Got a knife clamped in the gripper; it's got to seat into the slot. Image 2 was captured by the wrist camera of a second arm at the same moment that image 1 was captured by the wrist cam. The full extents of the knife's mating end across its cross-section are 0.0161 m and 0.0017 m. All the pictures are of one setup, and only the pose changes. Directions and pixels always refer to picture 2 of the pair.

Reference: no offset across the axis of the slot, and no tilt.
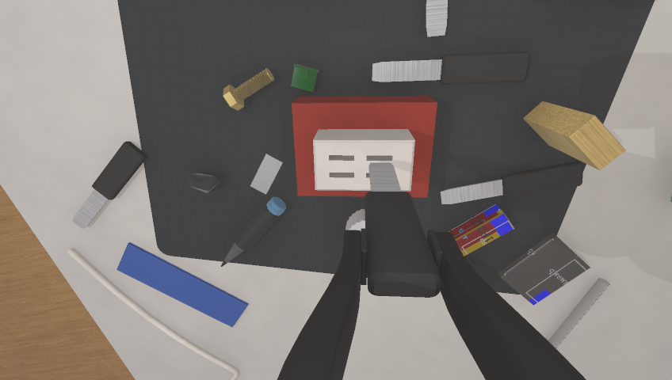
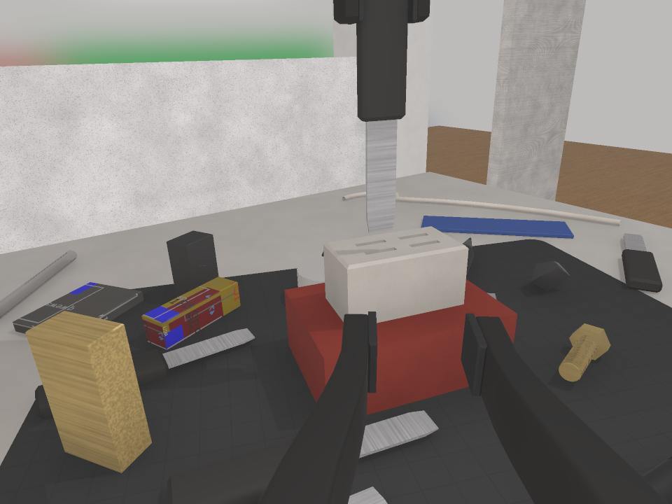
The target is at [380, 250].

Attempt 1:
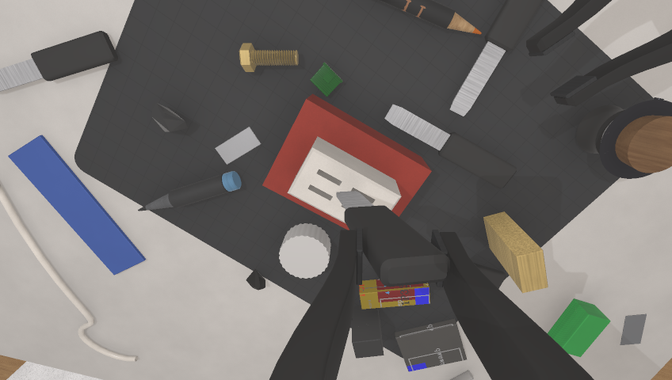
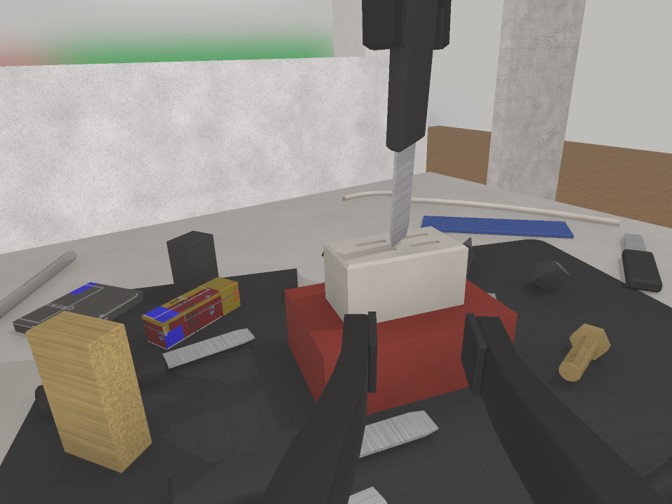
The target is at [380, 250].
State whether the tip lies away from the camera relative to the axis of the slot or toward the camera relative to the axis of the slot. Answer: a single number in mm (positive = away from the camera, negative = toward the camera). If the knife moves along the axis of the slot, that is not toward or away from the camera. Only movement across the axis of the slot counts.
8
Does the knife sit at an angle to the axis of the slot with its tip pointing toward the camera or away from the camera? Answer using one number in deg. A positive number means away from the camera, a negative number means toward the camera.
15
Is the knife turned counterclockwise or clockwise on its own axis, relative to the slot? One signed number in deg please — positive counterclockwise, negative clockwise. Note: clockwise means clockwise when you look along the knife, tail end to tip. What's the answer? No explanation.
30
